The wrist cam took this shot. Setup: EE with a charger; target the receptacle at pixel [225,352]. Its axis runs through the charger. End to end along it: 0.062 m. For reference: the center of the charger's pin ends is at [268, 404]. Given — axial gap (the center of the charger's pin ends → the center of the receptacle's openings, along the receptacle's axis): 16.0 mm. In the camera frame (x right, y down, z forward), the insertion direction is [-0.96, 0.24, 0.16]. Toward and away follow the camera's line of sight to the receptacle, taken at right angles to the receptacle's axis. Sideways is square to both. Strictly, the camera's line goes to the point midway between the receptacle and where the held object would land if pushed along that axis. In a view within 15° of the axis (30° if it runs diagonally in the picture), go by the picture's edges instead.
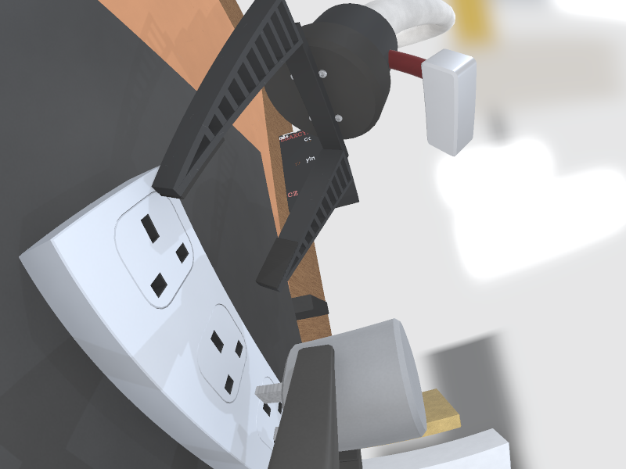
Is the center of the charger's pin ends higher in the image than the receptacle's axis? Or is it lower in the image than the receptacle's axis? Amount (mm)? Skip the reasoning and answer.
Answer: lower, 24.8 mm
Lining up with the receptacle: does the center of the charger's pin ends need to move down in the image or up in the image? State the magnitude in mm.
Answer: up, 24.8 mm
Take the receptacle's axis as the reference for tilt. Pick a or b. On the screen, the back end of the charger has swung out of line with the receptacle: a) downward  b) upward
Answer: b
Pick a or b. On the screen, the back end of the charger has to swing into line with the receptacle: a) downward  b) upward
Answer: a
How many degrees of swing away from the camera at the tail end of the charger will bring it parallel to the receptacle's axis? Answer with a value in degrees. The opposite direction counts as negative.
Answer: 8
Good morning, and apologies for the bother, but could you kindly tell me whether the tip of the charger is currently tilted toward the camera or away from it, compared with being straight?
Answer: Away
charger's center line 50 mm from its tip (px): [383, 384]
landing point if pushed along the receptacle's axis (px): [236, 405]
